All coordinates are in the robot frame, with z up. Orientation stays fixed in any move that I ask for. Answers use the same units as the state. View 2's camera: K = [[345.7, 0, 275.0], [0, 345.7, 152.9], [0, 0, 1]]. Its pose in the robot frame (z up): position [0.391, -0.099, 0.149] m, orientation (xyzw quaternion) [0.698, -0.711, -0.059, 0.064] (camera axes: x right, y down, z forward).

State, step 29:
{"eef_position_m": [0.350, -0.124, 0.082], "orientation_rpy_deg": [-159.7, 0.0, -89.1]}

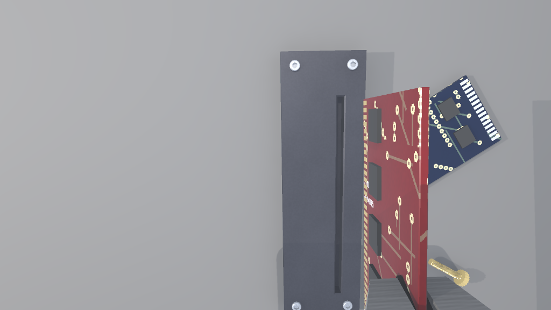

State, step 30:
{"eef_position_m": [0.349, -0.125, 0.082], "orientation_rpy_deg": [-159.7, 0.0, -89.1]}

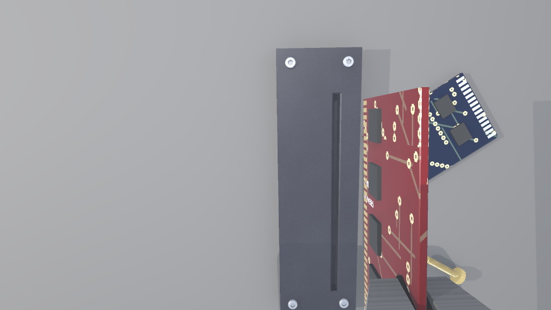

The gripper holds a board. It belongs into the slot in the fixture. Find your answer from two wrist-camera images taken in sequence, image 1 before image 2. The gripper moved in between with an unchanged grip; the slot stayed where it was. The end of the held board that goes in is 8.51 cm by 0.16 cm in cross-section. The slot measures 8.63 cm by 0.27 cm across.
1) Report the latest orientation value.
[-159.7, 0.0, -89.1]

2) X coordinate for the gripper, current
0.349
